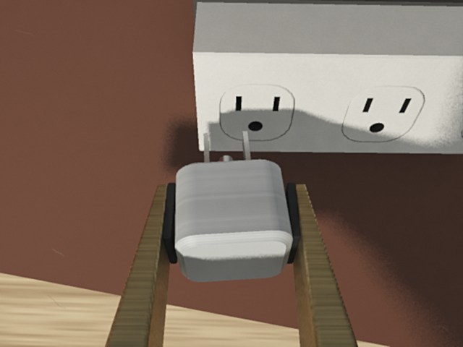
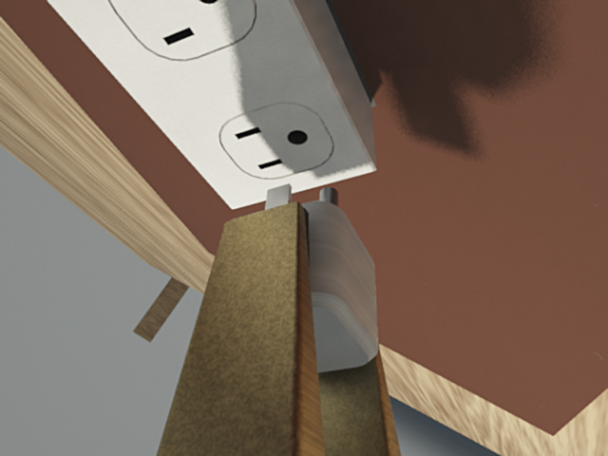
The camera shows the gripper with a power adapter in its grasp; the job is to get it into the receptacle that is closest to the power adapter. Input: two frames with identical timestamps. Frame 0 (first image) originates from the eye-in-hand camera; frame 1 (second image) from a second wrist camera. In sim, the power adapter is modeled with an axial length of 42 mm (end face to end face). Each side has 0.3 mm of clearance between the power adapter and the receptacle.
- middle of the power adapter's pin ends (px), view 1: [225, 147]
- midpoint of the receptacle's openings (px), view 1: [256, 114]
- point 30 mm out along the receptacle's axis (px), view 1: [260, 185]
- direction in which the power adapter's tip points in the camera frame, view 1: [-0.07, -0.80, 0.60]
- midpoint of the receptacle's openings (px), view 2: [276, 143]
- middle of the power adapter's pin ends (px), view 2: [308, 197]
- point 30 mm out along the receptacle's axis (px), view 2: [271, 238]
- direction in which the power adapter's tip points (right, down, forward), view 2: [0.04, -0.78, 0.63]
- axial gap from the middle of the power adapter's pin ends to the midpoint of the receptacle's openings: 11.5 mm
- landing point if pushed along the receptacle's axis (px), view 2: [308, 164]
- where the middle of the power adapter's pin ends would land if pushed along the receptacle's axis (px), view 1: [225, 123]

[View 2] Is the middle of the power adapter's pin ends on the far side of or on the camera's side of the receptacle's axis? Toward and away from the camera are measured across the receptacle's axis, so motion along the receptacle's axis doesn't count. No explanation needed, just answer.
far side

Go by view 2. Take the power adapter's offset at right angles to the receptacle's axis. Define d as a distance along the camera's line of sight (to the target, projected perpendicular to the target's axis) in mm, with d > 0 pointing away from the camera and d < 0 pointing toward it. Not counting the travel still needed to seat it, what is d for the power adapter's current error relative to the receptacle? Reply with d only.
7.6

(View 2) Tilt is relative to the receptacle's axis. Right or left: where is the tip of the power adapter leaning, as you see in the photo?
right

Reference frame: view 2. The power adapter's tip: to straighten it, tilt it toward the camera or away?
Toward, by 3°.

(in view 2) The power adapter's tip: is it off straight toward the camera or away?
Away, by 3°.

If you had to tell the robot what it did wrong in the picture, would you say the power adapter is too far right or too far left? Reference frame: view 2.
I'd say it's too far right.

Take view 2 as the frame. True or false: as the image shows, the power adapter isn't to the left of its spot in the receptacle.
True

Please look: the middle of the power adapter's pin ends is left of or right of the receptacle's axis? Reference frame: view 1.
left

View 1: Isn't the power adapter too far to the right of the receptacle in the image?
No
